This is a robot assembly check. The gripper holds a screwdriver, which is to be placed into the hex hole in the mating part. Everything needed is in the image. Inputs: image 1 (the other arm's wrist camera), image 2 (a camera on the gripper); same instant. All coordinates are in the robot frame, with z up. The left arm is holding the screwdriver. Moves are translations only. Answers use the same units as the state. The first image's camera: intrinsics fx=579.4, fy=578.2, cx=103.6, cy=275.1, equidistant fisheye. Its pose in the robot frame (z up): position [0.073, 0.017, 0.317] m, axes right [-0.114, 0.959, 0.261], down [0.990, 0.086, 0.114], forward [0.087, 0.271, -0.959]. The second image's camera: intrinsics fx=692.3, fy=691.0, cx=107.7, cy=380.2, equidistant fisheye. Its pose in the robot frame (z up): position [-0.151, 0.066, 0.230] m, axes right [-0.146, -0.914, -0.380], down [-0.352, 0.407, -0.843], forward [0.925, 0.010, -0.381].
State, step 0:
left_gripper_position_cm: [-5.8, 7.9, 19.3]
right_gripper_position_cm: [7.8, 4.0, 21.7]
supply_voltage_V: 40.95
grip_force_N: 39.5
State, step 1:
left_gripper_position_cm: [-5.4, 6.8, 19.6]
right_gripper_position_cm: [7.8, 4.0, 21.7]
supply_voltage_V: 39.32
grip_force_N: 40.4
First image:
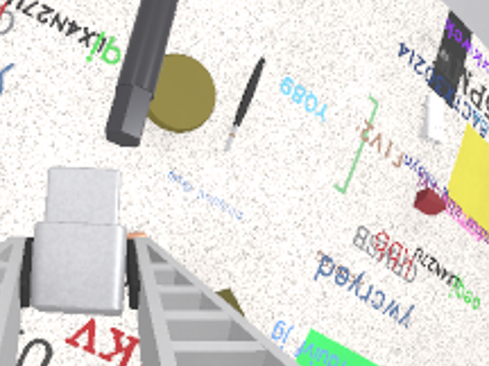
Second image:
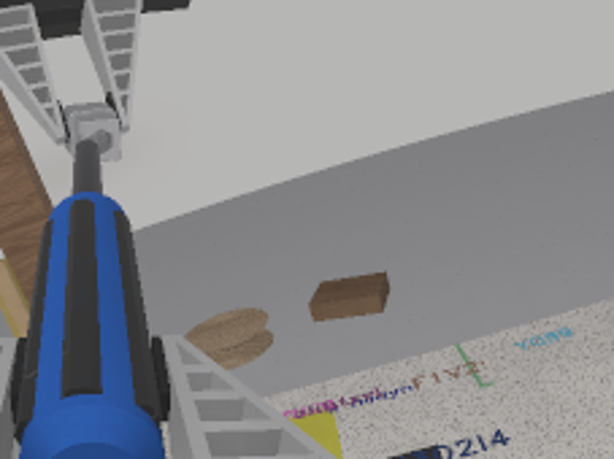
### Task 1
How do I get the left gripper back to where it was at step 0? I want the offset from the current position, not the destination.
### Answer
[-0.4, 1.1, -0.3]
